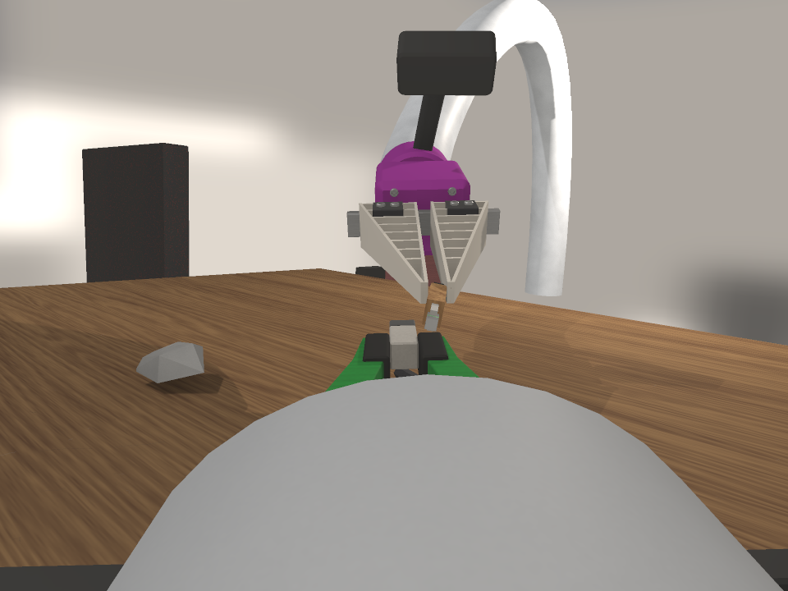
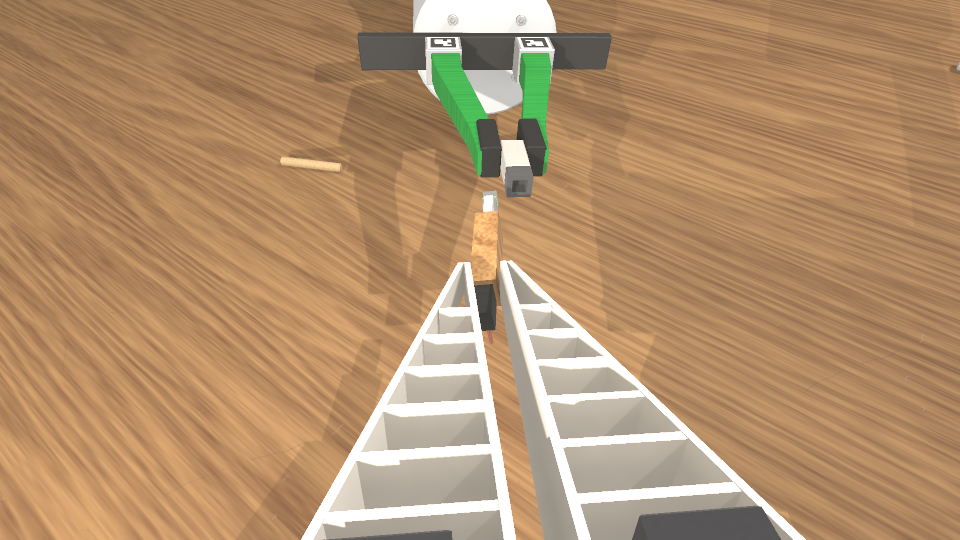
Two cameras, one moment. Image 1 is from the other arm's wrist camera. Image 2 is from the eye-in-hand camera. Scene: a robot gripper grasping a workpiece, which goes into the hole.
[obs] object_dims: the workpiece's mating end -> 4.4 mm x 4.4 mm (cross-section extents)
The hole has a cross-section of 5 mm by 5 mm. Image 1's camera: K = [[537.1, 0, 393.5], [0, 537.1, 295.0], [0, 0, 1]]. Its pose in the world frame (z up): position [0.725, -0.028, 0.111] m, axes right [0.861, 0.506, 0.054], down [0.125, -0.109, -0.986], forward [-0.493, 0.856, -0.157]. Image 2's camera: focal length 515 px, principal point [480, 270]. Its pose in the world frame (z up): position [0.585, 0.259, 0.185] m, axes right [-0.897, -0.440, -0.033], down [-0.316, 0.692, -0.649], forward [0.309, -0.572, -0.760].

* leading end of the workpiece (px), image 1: [431, 324]
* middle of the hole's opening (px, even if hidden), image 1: [402, 332]
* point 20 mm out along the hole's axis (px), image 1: [401, 315]
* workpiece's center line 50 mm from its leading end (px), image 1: [437, 292]
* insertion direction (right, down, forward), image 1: [0.01, 0.24, -0.97]
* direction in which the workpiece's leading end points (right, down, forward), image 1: [-0.12, 0.24, -0.96]
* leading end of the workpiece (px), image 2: [490, 196]
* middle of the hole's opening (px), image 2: [519, 186]
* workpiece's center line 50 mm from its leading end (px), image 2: [484, 310]
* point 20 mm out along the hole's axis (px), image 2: [528, 223]
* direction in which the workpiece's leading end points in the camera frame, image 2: [0.05, -0.70, 0.71]
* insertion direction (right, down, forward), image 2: [-0.09, -0.69, 0.71]
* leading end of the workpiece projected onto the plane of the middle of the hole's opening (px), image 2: [489, 185]
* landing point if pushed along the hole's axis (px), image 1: [432, 329]
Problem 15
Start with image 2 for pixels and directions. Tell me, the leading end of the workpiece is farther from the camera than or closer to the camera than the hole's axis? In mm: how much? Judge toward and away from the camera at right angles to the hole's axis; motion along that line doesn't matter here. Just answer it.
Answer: closer, 3.1 mm
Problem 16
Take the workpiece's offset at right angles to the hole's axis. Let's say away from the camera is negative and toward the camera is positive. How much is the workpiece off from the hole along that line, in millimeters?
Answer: +3.1 mm
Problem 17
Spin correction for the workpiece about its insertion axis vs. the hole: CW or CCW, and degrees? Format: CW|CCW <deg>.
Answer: CW 11
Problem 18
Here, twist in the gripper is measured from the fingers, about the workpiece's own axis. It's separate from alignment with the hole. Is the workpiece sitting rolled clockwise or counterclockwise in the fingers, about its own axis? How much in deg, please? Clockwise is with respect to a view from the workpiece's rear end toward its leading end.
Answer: counterclockwise, 12°
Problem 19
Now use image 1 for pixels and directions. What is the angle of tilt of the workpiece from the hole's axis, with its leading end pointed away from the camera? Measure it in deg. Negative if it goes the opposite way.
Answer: -2
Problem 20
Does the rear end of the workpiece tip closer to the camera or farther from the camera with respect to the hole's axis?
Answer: farther
